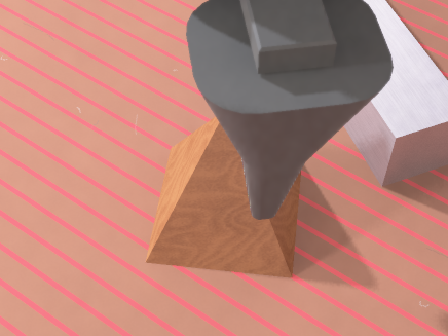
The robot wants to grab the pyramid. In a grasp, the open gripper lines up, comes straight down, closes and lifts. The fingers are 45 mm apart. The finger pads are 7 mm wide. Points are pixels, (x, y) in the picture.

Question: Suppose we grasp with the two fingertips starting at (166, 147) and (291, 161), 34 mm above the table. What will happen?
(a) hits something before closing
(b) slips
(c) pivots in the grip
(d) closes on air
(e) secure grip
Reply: e
